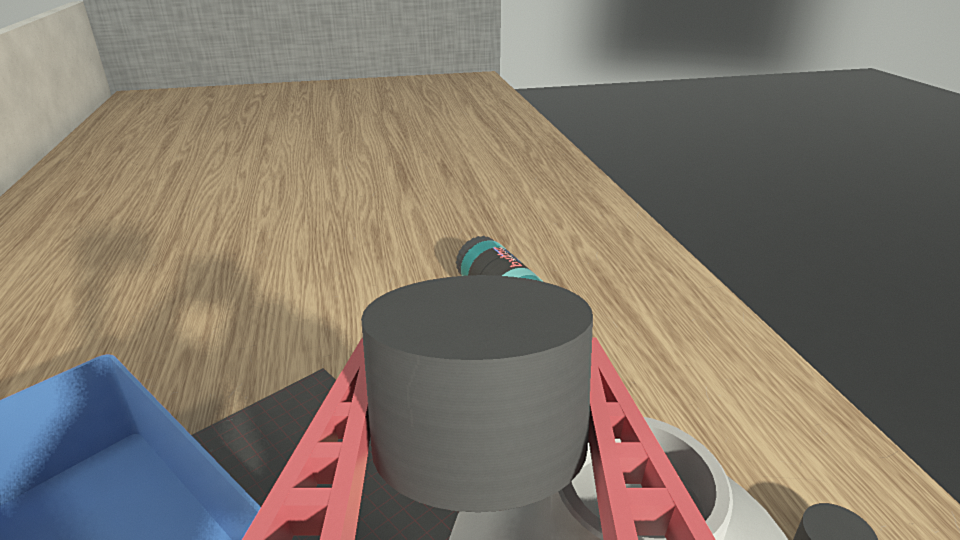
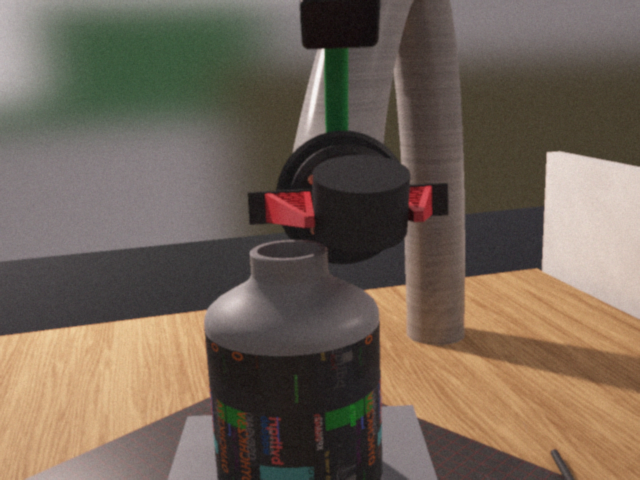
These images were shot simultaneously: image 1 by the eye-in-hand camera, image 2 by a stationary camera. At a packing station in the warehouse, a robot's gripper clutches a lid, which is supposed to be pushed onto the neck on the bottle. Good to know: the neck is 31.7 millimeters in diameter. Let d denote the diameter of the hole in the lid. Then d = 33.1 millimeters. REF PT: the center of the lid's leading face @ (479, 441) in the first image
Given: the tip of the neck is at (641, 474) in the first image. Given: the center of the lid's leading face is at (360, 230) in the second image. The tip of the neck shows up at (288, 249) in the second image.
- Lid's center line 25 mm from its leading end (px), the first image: (477, 310)
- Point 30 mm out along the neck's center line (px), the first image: (667, 343)
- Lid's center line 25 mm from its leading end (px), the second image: (361, 173)
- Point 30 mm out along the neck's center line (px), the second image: (284, 176)
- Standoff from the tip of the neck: 7 mm
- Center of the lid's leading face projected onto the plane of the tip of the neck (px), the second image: (360, 246)
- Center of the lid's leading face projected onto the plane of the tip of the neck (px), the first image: (479, 468)

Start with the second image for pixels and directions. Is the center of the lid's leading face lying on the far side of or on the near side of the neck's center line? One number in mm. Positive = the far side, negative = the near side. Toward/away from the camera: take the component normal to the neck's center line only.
0

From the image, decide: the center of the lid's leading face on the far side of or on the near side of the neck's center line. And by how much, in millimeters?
0 mm

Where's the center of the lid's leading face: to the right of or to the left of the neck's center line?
Right

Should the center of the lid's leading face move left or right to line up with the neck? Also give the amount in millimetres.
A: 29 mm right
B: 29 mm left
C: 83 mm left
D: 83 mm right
B

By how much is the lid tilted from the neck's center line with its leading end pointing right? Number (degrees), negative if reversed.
-1

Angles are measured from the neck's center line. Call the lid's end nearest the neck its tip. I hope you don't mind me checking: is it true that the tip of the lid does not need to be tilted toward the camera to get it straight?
No

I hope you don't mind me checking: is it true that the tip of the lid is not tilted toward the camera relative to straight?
Yes

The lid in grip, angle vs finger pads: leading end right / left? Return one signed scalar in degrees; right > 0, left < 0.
-1

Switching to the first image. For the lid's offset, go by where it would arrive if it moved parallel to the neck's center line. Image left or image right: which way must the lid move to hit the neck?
Image right

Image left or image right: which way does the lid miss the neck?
Image left
